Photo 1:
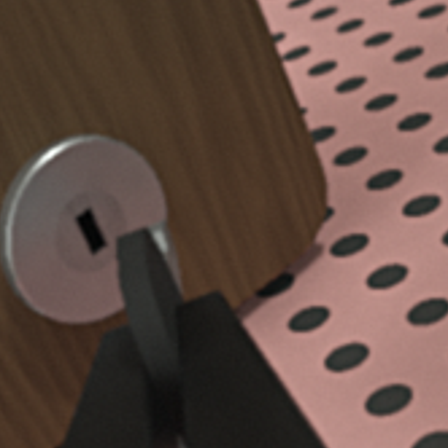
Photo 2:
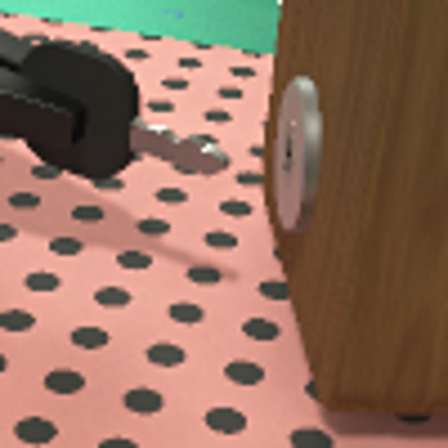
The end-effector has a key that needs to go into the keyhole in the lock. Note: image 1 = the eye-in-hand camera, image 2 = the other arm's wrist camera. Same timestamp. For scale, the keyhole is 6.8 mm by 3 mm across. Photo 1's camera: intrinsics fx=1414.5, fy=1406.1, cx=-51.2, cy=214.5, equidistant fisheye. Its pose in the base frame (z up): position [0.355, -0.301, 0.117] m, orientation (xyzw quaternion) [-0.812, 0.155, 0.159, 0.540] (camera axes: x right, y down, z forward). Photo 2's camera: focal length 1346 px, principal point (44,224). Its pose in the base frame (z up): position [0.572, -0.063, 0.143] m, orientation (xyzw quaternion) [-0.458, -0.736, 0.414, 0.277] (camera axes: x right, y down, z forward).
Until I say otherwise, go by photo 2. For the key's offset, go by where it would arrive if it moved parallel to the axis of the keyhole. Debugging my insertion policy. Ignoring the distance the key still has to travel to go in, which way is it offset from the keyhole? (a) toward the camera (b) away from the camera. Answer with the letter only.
a

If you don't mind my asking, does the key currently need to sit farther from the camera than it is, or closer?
farther

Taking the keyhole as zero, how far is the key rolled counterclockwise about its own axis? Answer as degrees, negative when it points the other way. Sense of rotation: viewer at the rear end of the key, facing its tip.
0

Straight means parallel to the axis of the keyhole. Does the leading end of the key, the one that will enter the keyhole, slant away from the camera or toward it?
toward

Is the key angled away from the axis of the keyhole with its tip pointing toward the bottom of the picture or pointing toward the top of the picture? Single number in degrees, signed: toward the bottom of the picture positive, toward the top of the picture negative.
+17

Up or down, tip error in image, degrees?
Down 17°
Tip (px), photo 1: (158,228)
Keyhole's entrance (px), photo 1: (91,231)
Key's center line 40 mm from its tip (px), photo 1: (174,373)
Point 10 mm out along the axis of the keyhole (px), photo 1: (129,243)
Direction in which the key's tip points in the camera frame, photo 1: [0.09, -0.41, 0.91]
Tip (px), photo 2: (227,164)
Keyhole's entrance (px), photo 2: (288,155)
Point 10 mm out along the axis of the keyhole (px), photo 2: (234,153)
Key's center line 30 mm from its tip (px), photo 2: (87,114)
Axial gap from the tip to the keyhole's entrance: 11.8 mm
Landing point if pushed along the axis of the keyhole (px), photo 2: (292,165)
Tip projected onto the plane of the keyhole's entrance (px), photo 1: (112,215)
